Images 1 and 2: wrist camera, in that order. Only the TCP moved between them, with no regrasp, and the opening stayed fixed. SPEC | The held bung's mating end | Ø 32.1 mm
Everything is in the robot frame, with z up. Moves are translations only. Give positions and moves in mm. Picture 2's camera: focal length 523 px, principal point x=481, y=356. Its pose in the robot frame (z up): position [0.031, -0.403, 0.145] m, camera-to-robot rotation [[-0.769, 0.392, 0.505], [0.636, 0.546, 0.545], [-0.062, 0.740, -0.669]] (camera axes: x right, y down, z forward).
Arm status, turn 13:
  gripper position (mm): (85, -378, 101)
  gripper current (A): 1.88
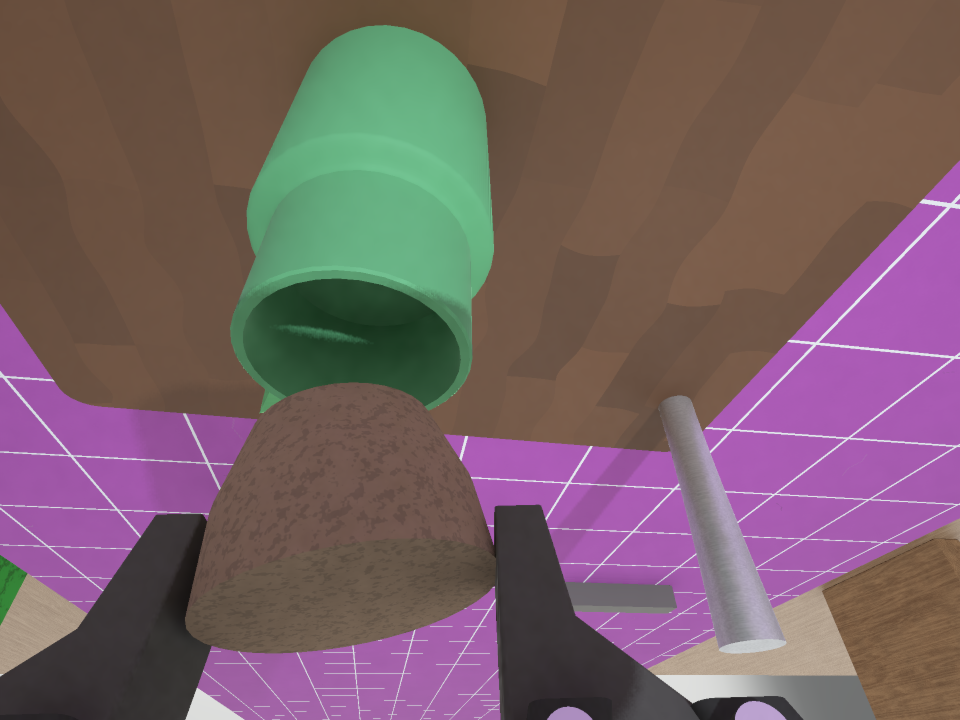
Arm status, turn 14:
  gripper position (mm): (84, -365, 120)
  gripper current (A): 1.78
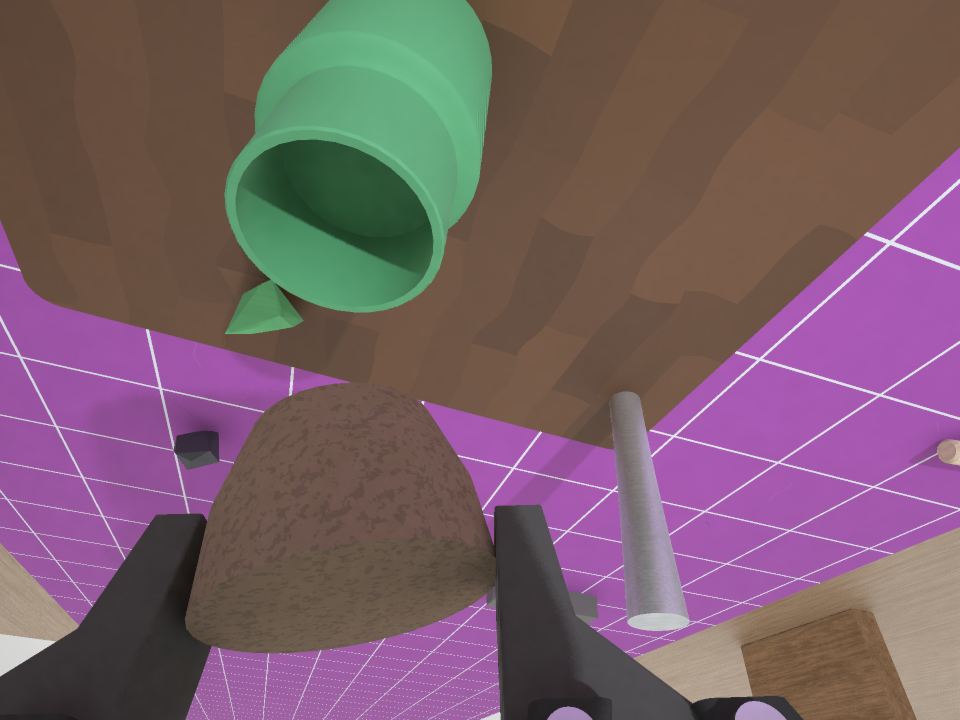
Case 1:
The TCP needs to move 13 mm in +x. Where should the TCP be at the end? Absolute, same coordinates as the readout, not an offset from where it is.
(97, -365, 120)
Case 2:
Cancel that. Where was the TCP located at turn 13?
(85, -378, 101)
